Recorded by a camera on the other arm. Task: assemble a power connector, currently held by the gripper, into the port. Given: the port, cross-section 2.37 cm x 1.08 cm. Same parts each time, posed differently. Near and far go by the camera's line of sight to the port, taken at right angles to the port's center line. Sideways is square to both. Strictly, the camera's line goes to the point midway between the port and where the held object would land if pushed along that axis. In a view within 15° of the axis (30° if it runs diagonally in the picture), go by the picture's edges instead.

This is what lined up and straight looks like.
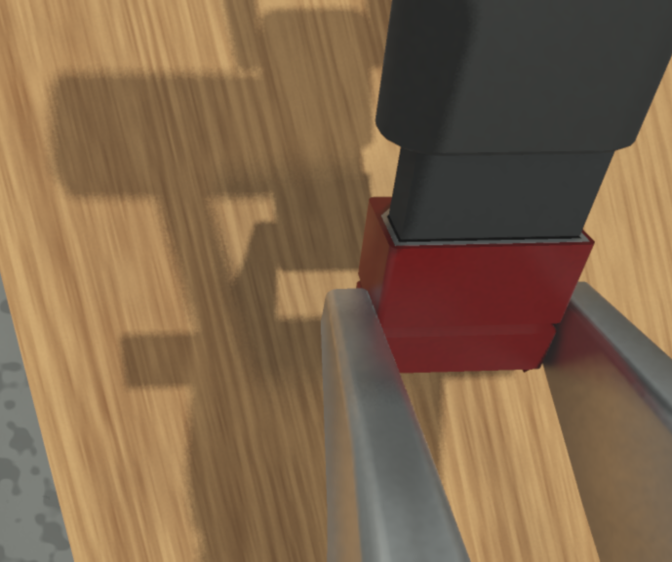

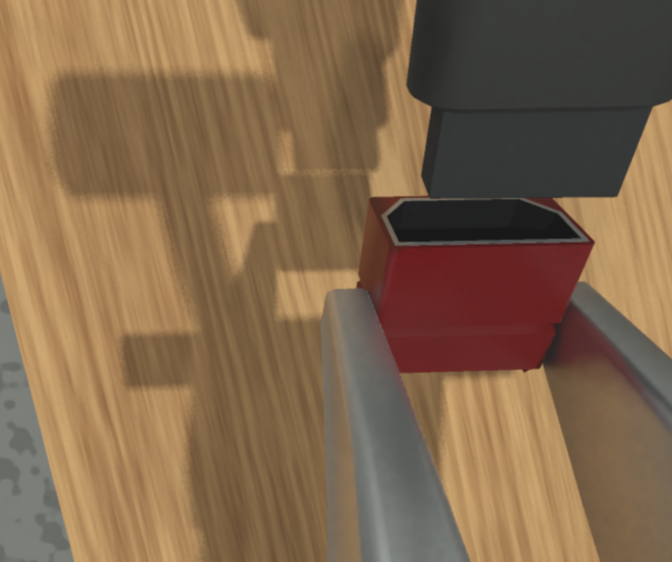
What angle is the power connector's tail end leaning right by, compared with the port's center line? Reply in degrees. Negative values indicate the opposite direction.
-2.2

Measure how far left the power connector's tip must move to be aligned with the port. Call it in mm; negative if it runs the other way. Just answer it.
2.8

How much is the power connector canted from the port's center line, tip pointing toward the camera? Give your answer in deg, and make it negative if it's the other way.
-1.9

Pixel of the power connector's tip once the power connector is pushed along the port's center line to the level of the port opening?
x=501, y=207

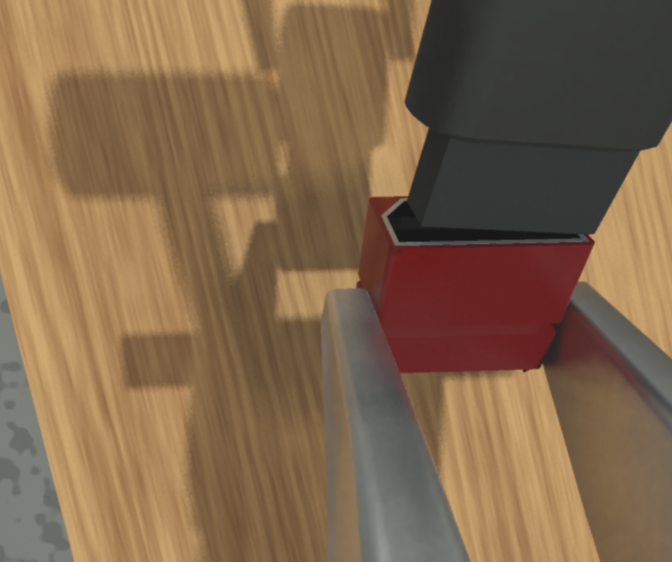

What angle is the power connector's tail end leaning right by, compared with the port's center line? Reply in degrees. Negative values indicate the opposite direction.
5.1

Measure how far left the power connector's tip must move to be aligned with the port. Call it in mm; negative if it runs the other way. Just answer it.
1.7

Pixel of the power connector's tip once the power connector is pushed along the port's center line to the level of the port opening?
x=489, y=219

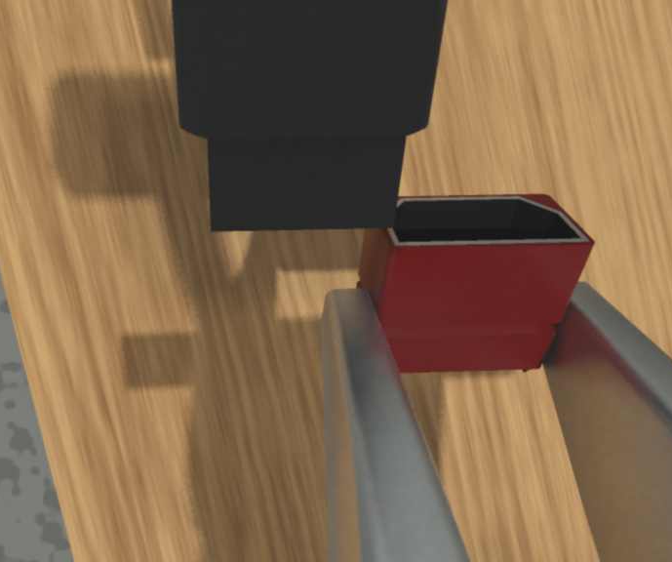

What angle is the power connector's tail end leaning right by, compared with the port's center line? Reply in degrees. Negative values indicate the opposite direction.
-2.0

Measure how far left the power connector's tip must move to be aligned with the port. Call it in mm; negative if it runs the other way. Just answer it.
-23.1

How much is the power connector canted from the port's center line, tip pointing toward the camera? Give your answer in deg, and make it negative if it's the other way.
5.9

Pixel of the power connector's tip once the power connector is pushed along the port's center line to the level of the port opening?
x=297, y=218

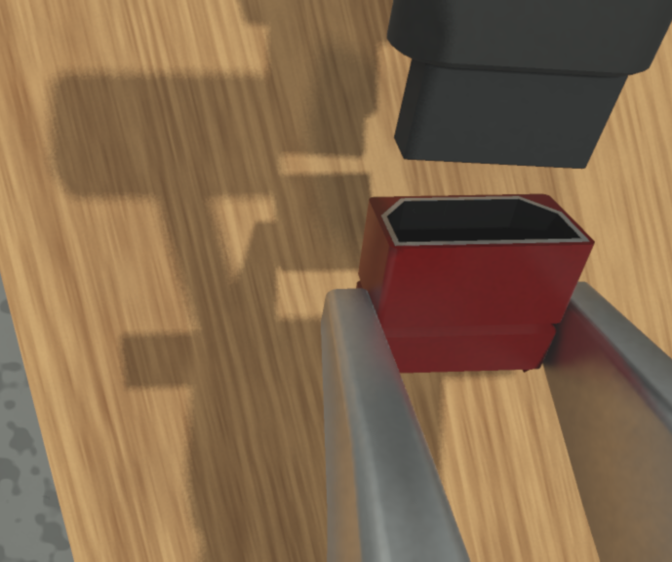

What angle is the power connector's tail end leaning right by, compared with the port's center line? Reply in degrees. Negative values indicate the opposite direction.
3.3

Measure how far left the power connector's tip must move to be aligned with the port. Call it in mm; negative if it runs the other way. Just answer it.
-1.7

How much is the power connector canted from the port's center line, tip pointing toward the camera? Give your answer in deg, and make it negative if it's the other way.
-0.3

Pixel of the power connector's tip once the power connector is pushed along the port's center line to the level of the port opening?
x=466, y=201

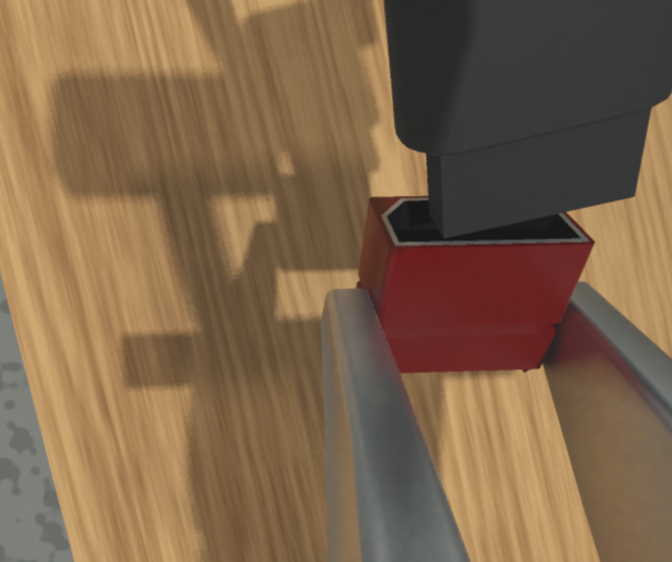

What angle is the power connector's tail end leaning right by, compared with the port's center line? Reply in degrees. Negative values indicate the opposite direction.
-12.1

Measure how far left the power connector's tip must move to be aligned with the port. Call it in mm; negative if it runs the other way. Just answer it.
4.6

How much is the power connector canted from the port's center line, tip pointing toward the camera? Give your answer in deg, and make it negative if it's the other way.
-6.5

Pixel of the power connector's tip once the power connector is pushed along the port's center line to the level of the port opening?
x=513, y=218

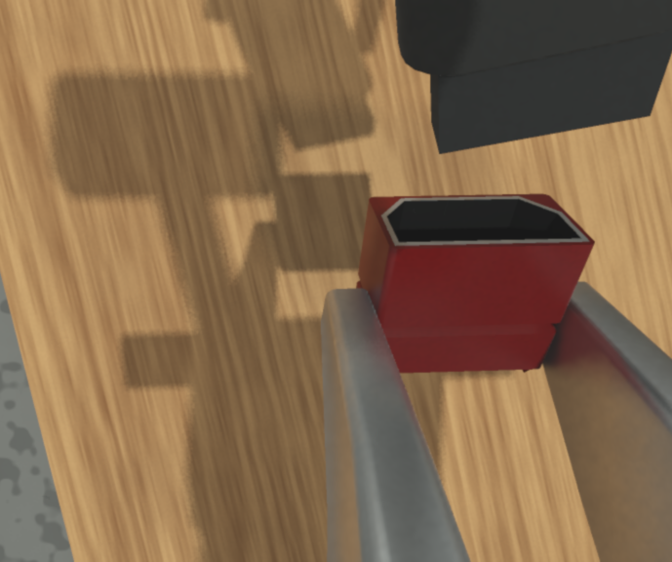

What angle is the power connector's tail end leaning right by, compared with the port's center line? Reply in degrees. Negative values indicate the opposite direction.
-7.2

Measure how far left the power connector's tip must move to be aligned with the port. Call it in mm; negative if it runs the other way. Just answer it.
2.5

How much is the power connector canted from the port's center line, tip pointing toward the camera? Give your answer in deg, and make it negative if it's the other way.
-21.8

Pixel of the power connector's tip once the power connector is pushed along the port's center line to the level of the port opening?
x=499, y=207

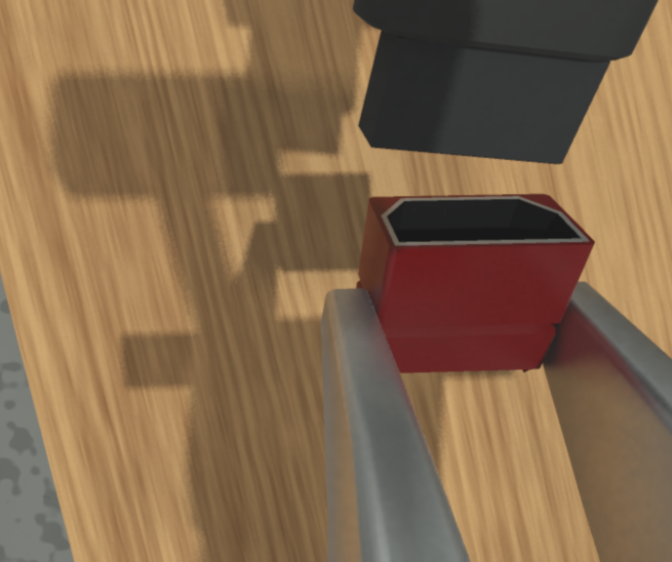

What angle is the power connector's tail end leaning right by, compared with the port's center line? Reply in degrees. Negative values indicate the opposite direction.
5.8

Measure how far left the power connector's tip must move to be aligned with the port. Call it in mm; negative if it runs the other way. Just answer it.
-5.2

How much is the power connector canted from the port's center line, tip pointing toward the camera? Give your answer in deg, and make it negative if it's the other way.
3.2

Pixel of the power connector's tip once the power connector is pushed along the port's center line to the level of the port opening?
x=432, y=221
